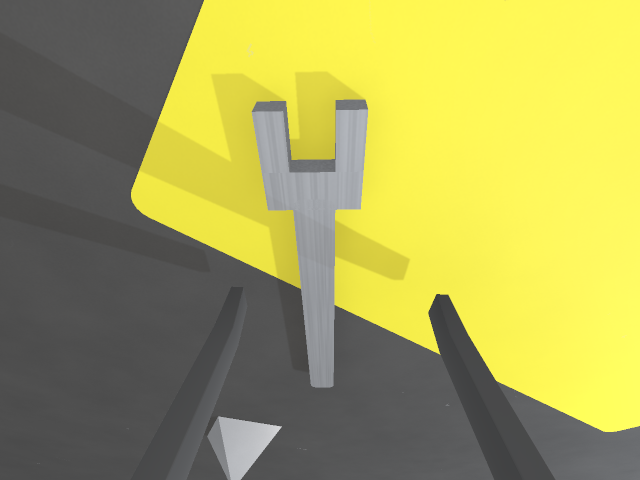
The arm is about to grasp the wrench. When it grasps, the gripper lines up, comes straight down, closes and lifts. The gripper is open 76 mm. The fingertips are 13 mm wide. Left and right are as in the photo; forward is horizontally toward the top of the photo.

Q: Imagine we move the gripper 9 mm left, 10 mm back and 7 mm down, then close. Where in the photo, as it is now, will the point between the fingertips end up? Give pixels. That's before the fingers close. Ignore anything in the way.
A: [316, 301]

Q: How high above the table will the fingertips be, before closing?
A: 4 mm

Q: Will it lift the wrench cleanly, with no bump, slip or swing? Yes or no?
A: Yes

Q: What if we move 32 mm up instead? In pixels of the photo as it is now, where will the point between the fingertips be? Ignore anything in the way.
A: [341, 377]

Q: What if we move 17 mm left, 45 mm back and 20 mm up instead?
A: [299, 395]

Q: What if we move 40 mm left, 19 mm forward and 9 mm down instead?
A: [236, 251]
